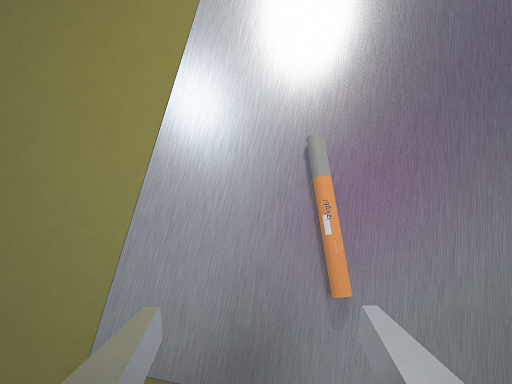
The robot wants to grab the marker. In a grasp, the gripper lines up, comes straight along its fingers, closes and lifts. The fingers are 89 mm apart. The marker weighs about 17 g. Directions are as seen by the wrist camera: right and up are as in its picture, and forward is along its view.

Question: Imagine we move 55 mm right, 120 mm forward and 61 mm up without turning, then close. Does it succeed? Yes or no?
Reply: No

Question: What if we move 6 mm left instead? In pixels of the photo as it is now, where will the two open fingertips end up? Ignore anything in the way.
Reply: (147, 321) and (346, 320)

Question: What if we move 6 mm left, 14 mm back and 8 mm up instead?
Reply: (136, 314) and (356, 313)

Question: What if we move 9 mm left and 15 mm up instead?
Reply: (141, 288) and (339, 287)

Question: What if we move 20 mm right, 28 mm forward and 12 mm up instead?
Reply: (213, 277) and (380, 276)
